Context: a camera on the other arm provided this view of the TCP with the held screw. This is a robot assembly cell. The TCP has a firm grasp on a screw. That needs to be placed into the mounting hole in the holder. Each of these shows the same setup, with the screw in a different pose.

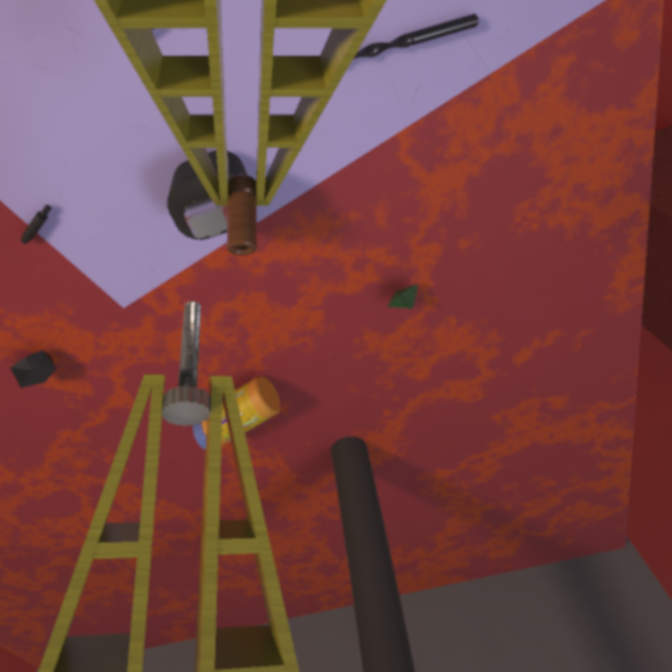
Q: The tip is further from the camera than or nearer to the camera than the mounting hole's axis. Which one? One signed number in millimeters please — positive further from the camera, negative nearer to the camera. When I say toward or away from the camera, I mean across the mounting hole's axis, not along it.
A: -13

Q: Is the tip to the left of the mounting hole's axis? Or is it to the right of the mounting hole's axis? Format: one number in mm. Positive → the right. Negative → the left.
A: -12

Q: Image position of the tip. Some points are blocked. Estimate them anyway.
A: [192, 306]

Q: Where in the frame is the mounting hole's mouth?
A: [241, 249]

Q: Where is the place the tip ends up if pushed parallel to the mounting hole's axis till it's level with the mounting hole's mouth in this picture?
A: [197, 228]

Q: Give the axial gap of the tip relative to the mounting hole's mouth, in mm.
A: 21

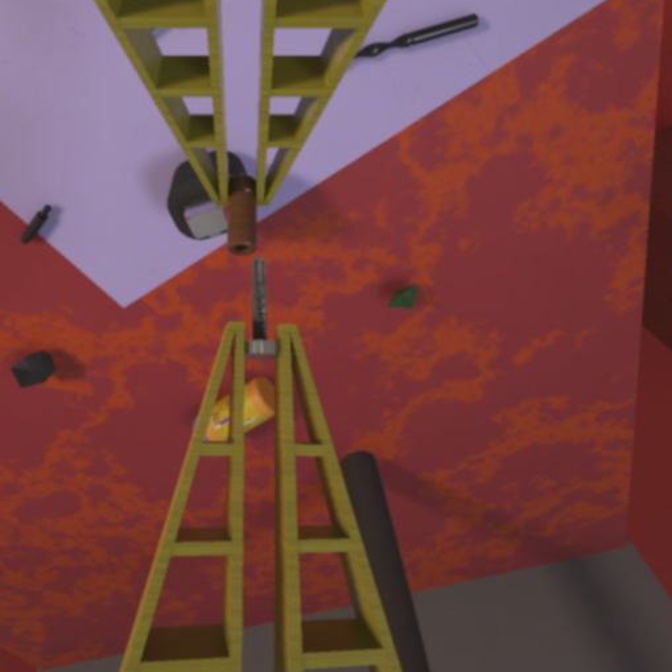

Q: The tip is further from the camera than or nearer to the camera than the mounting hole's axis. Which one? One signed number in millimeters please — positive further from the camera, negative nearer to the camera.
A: -2

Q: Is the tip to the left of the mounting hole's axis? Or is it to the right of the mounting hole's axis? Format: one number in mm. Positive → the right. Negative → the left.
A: +5

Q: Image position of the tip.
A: [258, 260]

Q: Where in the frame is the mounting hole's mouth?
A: [241, 249]

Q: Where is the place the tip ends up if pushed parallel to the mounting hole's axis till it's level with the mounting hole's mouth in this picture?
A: [258, 247]

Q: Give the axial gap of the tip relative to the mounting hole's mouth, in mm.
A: 4

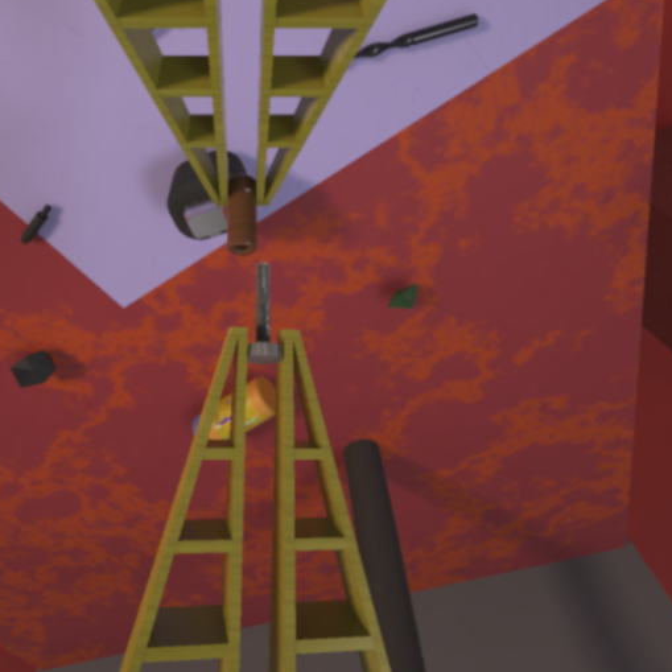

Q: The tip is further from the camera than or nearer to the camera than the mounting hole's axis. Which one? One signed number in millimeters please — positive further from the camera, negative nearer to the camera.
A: +1

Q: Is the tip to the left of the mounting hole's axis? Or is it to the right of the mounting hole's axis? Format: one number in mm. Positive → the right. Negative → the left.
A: +6

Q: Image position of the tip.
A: [263, 265]

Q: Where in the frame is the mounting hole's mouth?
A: [241, 249]

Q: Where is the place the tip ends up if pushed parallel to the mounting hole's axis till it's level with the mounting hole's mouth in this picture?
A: [262, 250]

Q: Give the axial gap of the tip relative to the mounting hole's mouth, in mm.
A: 5

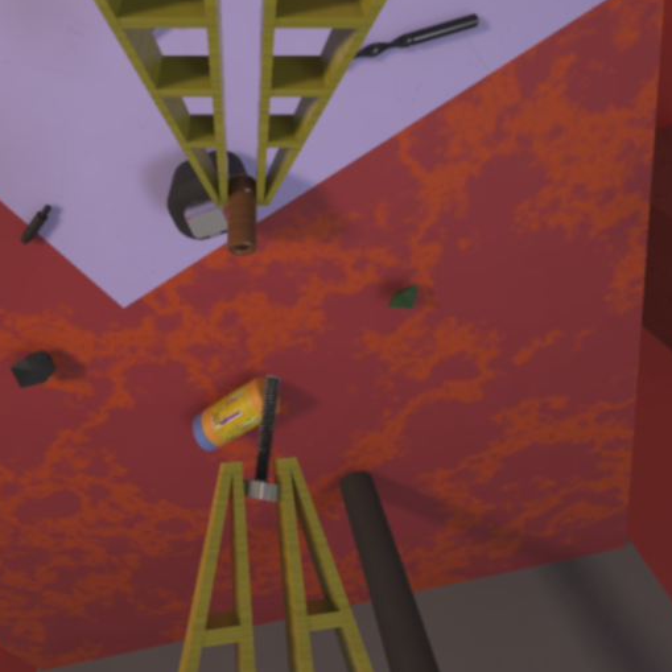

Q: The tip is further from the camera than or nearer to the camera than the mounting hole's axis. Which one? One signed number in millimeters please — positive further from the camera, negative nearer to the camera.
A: +3

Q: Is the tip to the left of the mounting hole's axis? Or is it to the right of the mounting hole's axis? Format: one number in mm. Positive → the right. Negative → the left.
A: +8

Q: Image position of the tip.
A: [273, 377]

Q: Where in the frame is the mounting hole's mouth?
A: [241, 249]

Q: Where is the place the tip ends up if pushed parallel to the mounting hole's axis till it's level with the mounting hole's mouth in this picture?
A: [269, 253]

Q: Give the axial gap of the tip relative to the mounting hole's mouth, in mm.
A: 34

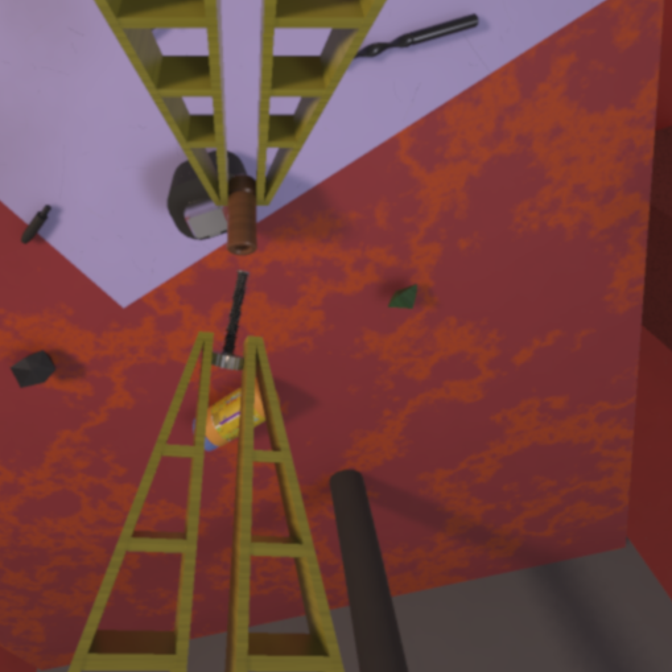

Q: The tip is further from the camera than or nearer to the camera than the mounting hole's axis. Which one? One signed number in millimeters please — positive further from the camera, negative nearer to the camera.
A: +2

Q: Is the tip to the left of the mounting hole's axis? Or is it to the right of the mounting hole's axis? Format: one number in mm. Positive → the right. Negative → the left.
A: 0

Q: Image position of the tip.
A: [243, 271]

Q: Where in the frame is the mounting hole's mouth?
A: [241, 249]

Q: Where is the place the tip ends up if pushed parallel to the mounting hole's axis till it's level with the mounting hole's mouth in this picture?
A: [243, 252]

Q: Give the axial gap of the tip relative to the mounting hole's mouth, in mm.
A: 6

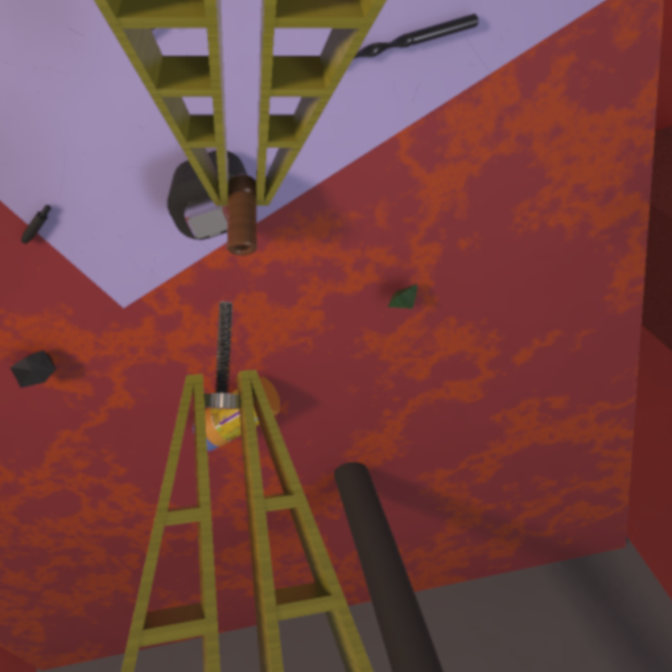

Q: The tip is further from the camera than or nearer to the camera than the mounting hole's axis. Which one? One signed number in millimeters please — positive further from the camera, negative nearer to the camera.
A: +1

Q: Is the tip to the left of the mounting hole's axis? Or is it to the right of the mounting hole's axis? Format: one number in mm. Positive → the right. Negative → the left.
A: -4

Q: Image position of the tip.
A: [226, 303]

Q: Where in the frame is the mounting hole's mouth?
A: [241, 249]

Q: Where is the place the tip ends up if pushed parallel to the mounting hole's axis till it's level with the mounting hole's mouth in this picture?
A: [227, 250]

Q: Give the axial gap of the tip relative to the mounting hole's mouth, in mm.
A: 16

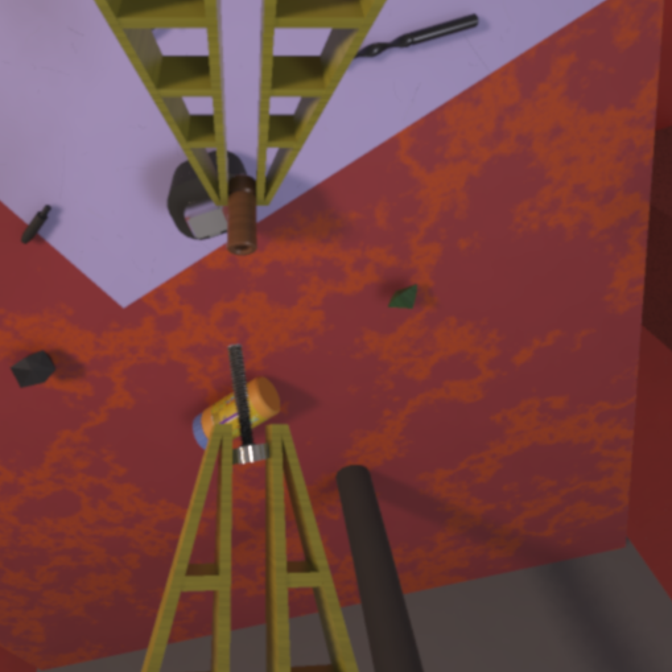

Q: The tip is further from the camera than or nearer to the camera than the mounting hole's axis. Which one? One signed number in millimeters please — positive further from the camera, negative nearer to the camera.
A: 0

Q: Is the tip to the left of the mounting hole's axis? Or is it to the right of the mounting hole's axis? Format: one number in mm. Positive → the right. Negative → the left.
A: -2

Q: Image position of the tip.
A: [234, 345]

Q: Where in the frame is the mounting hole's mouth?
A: [241, 249]

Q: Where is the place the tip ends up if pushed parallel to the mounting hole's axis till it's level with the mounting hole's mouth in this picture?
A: [235, 249]

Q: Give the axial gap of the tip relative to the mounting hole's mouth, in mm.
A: 27

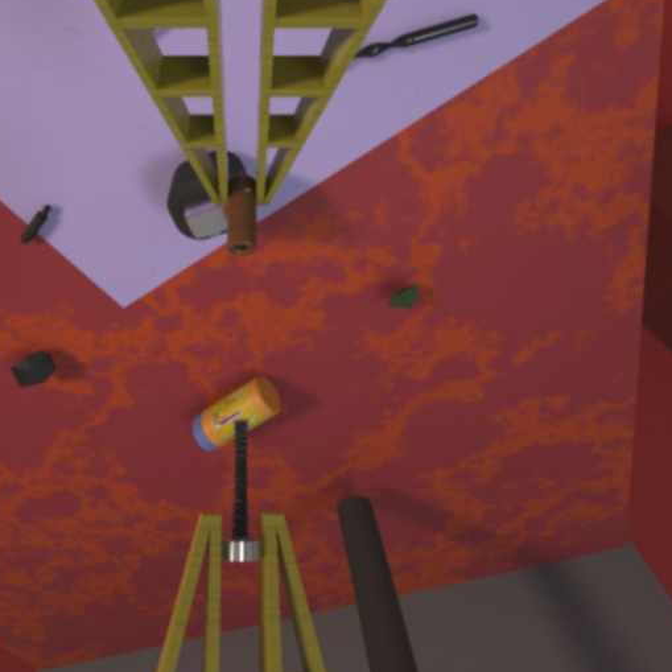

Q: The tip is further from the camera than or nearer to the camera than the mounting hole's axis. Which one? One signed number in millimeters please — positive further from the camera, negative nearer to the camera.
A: 0

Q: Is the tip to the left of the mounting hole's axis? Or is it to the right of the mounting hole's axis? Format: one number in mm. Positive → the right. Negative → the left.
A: 0

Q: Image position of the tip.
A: [241, 419]

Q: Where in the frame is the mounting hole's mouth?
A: [241, 249]

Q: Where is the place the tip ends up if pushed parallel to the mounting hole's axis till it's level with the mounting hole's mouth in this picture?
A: [241, 249]

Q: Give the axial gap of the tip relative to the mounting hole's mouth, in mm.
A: 44
